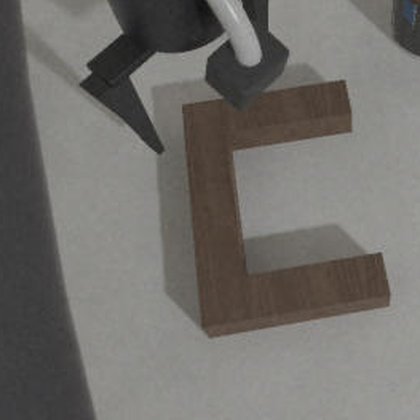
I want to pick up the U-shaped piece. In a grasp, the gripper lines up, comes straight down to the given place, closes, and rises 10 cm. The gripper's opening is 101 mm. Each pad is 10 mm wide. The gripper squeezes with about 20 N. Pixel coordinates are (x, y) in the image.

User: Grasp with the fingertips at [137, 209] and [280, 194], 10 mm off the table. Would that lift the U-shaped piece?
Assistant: Yes.
